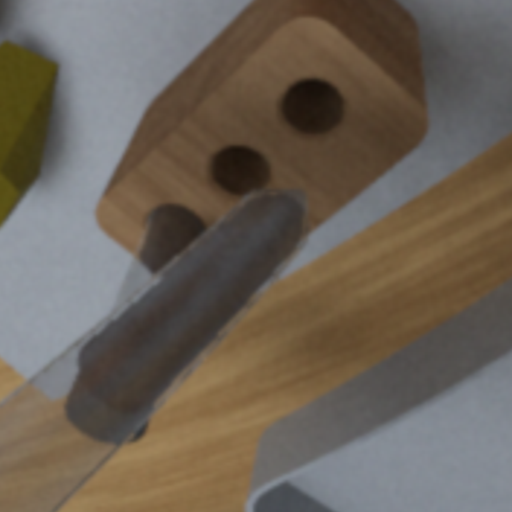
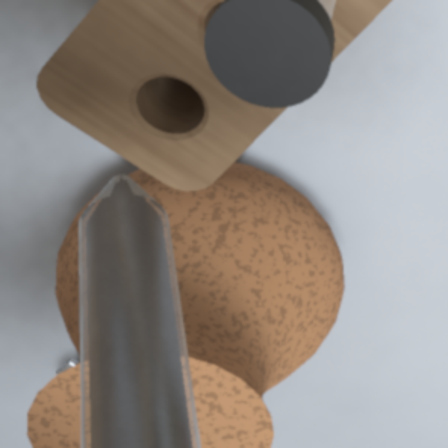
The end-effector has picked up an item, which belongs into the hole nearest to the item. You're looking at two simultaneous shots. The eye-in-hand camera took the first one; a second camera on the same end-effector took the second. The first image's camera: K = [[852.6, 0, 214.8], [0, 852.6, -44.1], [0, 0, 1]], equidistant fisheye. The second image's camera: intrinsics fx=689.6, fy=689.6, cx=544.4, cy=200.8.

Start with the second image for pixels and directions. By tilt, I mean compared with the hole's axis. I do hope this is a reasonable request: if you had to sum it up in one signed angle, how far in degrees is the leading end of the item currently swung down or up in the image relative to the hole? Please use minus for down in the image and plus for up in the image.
+11°
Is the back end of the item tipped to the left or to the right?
right
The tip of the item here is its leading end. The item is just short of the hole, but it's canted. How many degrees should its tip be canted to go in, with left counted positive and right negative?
-16°
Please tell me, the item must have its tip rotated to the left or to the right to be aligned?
To the right.
